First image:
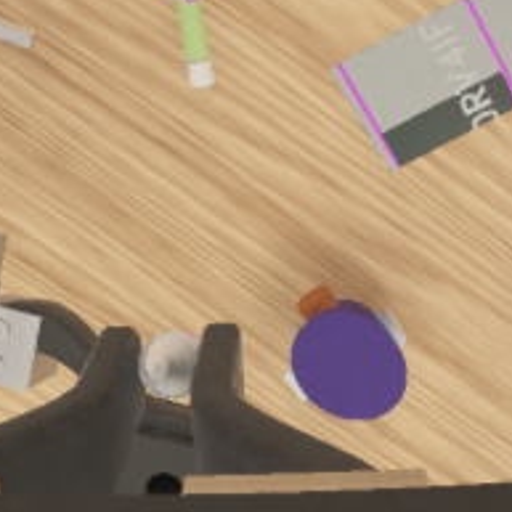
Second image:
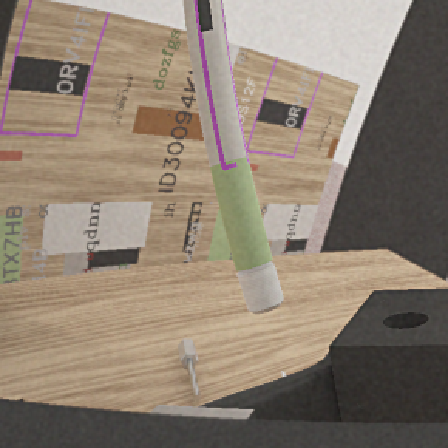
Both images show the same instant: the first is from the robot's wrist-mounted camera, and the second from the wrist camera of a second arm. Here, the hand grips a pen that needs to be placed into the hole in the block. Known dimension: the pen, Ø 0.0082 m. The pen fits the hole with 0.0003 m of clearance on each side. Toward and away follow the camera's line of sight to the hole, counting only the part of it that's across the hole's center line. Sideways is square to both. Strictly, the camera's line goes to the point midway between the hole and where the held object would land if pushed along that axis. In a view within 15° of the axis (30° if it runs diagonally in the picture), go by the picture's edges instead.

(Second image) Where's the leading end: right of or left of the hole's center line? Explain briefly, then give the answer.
Leading end at x=267, y=308, hole at x=405, y=320
Gap along the axis ≈ 1.1 mm
Pushed straight in, it lands at x=267, y=313
Its miss has a component of 135.6 px left
Scale that way ≈ 4.97 px/mm
Offset = 135.6 / 4.97 = 27.3 mm
So: left
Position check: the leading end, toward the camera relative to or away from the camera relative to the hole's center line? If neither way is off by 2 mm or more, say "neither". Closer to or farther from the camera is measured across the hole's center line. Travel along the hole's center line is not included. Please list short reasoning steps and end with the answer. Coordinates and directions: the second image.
The second image: leading end at x=267, y=308, hole at x=405, y=320
The first image: leading end at x=220, y=360, hole at x=164, y=491
Let g be the gap along the axis, d the offset away from the second image's camera, and s the offset to the right in the second image
s ≈ -27.3 mm
In the second image it looks 5.3 mm out along the axis: 0.94 g + 0.33 d + 0.05 s = 5.3
In the first image it looks -2.2 mm across the axis (right is positive): 0.81 d + 0.59 s = -2.2
Solving: g = 1.1 mm, d = 17.2 mm
So: away
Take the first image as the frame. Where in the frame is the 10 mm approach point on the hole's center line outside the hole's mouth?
x=157, y=504
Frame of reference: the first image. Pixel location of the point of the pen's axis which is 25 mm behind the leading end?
x=210, y=361
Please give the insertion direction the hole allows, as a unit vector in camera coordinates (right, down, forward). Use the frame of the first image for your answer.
[0.02, -0.09, 1.00]
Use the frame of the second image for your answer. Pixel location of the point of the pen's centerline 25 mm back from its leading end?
x=236, y=193
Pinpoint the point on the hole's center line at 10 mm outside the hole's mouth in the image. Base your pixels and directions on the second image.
x=401, y=268
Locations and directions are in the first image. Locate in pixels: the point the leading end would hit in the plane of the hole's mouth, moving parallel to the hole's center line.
x=221, y=359
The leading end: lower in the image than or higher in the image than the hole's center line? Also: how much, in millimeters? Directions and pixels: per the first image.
29.5 mm higher
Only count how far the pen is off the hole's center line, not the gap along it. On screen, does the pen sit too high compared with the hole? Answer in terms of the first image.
Yes
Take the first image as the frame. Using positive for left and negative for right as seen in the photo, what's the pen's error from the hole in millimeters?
-13.0 mm
